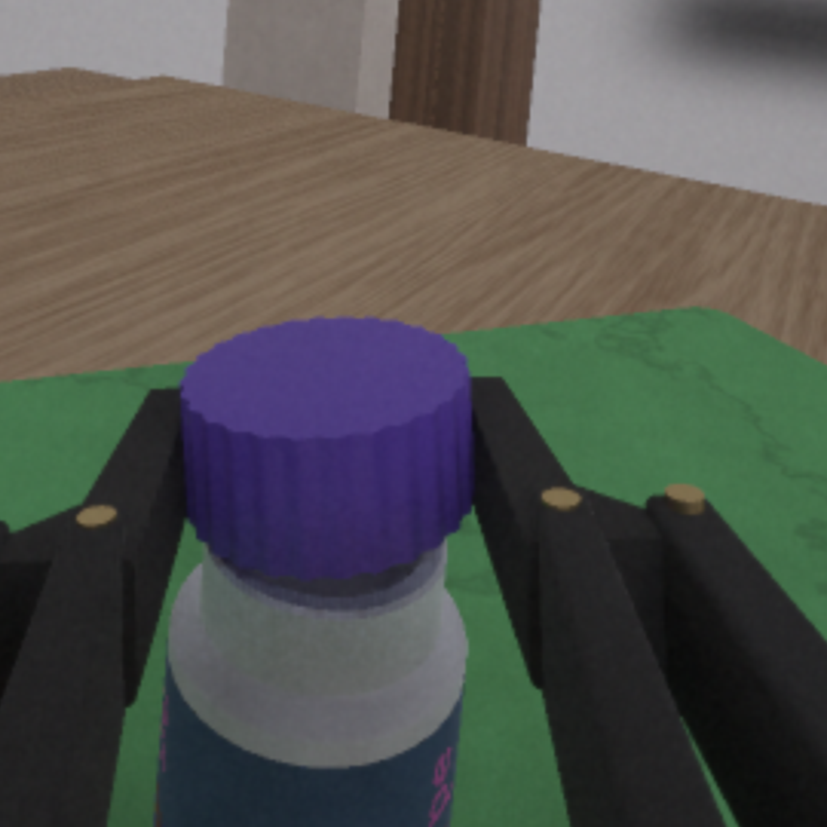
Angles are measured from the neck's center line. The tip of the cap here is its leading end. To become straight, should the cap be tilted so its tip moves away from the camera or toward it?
It should be tilted so its tip moves away from the camera.

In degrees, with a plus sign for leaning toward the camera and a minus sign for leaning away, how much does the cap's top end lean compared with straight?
-2°

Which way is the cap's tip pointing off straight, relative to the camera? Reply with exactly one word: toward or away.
toward

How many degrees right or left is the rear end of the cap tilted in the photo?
8° left.

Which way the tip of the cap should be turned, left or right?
It should be turned to the left.

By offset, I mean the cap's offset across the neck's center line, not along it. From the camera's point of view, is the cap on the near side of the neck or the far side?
The near side.

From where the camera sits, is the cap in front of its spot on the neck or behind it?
in front

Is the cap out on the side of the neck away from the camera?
No
